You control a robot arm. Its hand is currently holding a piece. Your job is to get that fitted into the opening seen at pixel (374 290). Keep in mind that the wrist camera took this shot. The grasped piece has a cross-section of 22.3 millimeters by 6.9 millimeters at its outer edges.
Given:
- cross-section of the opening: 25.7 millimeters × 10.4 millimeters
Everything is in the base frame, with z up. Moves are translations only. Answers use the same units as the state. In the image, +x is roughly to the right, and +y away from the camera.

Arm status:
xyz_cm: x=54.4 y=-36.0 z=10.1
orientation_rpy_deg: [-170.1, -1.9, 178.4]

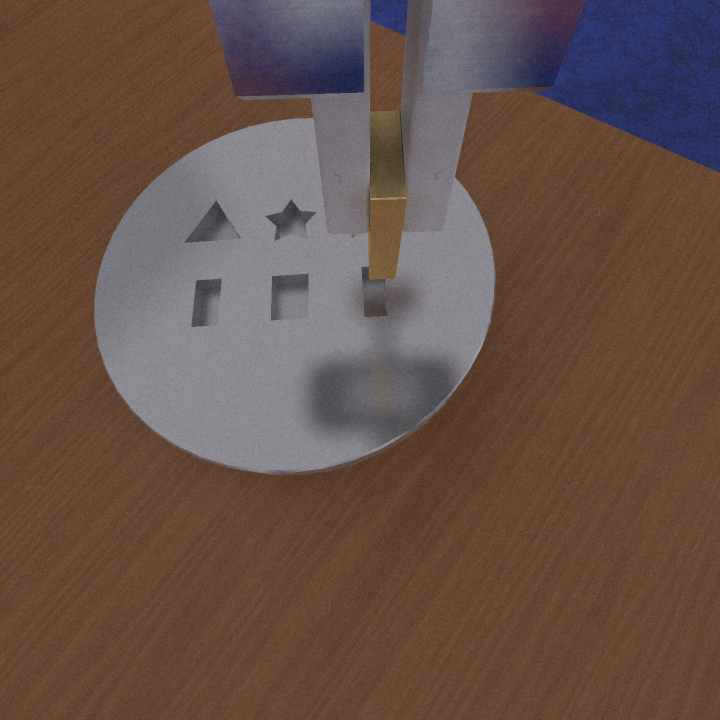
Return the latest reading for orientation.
[-170.1, -1.9, 178.4]
